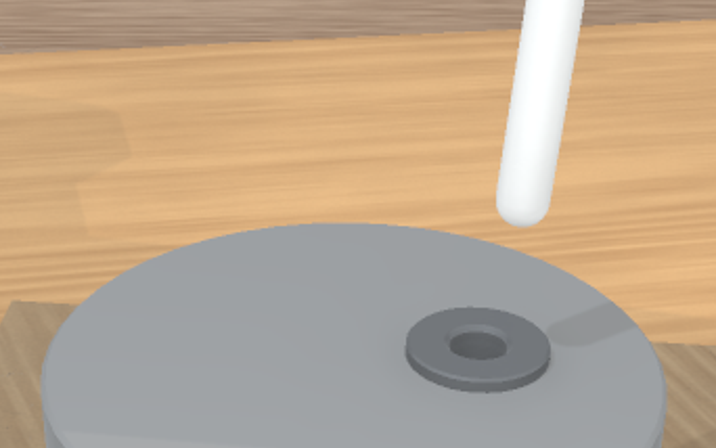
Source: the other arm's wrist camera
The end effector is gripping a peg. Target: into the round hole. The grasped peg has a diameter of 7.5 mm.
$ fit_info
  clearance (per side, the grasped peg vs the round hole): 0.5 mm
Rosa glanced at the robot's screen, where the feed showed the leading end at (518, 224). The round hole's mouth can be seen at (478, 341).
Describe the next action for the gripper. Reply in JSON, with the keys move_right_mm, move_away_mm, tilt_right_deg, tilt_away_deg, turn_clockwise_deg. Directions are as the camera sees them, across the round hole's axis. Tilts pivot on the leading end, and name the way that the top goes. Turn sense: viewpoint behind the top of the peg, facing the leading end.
{"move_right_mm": -4.4, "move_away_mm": -0.1, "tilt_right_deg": -4, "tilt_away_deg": -6, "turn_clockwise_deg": 0}

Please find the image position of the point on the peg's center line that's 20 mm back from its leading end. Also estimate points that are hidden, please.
(541, 83)

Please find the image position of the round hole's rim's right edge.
(507, 343)

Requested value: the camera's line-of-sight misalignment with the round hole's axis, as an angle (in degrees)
60

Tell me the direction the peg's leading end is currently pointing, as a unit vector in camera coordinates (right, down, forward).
[-0.13, 0.87, 0.48]

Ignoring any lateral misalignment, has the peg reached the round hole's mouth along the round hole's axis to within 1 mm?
no

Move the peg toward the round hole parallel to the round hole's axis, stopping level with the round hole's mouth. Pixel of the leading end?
(508, 343)
